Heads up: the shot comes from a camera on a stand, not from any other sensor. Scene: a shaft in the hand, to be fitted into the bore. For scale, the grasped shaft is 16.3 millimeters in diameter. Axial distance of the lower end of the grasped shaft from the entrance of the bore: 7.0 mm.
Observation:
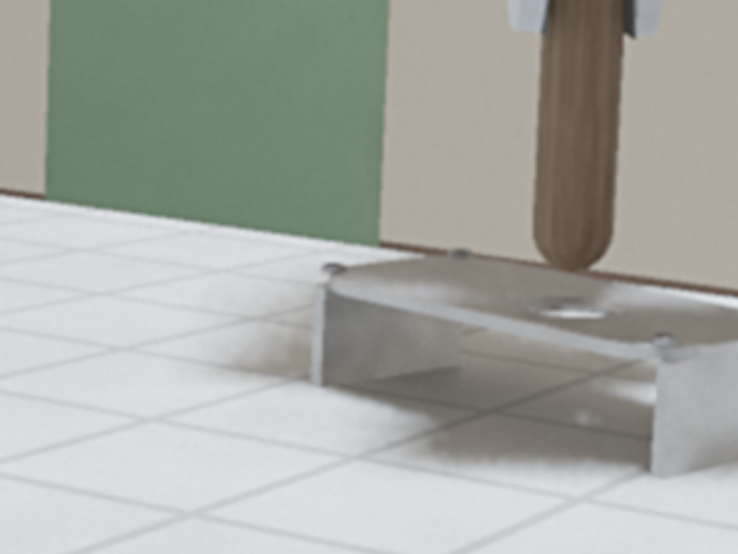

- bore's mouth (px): [571, 306]
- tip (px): [571, 269]
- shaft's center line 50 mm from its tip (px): [583, 19]
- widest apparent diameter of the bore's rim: 94 px
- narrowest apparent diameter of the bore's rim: 17 px
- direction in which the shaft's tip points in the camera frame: [-0.06, 0.99, 0.14]
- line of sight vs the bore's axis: 79.6°
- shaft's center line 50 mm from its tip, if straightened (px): [584, 18]
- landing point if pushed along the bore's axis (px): [569, 304]

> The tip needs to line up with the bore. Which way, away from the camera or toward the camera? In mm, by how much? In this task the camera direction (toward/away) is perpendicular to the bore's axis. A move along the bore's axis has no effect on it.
Hard to tell from this view: somewhere between 7.0 mm toward and 5.0 mm away. A closer look or another angle would help.
